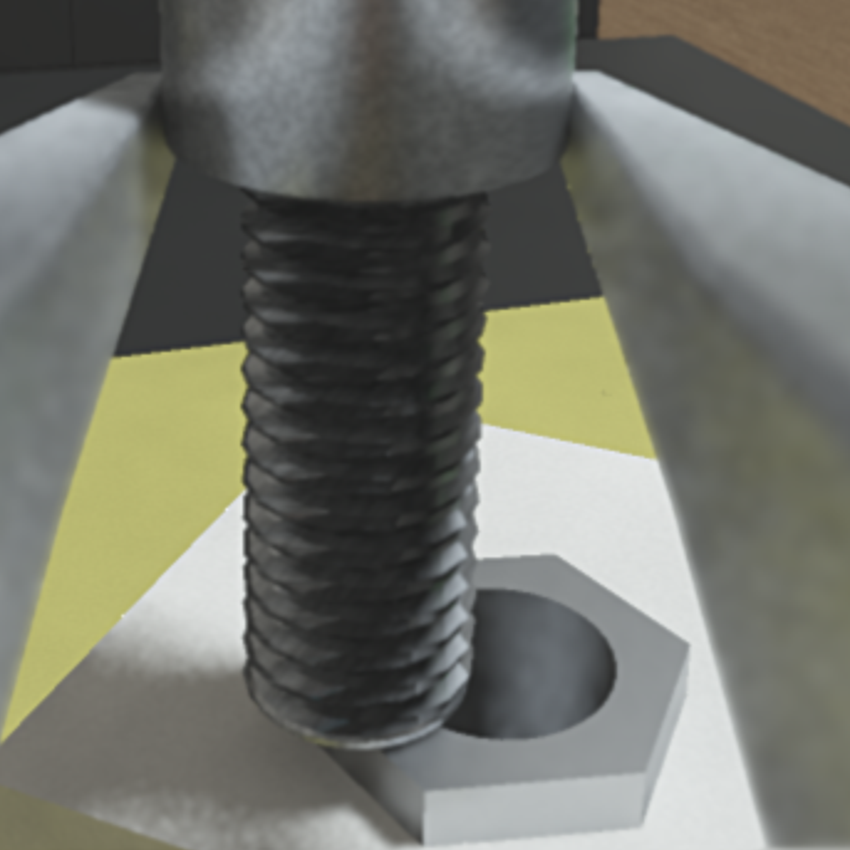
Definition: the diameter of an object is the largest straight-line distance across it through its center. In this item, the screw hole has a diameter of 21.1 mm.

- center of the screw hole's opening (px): (497, 658)
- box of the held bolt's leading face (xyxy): [254, 613, 461, 749]
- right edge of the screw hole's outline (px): (616, 662)
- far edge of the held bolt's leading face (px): (363, 613)
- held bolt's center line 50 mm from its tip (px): (366, 128)
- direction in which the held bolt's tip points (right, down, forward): [-0.02, 0.95, 0.30]
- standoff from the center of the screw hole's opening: 0 mm
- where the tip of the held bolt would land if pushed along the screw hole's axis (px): (357, 679)

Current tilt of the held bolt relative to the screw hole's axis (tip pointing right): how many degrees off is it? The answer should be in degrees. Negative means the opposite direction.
-1

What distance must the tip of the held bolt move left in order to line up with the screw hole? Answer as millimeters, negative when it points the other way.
-12

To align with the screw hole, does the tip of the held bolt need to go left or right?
right

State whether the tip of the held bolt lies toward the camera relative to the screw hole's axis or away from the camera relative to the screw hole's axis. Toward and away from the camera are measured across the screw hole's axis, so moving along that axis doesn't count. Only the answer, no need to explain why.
toward
